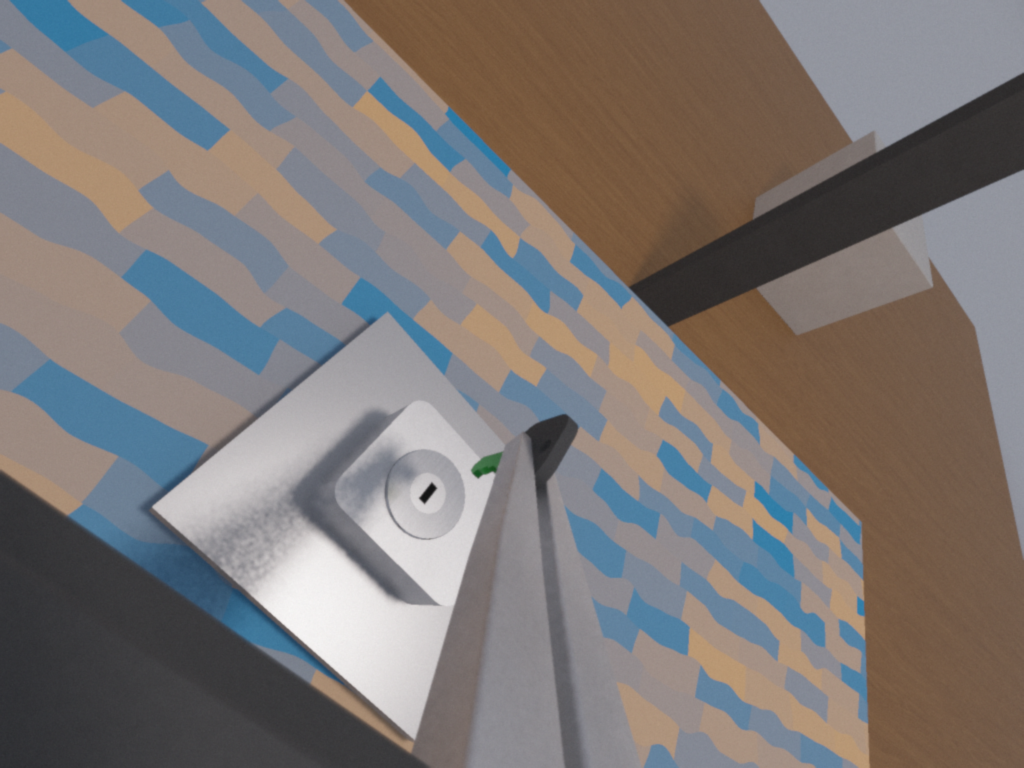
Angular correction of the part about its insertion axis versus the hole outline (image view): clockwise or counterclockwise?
clockwise
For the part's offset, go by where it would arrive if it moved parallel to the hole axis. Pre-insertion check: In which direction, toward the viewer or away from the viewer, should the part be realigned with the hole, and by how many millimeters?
Toward the viewer, 2.2 mm
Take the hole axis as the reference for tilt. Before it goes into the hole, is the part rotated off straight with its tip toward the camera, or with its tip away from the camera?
It's rotated with its tip away from the camera.
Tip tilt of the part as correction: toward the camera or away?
As correction, the tip should be tilted 7° toward the camera.
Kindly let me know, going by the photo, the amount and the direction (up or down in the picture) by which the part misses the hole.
Up, 2.8 mm
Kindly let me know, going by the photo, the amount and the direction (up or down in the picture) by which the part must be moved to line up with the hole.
Down, 2.8 mm
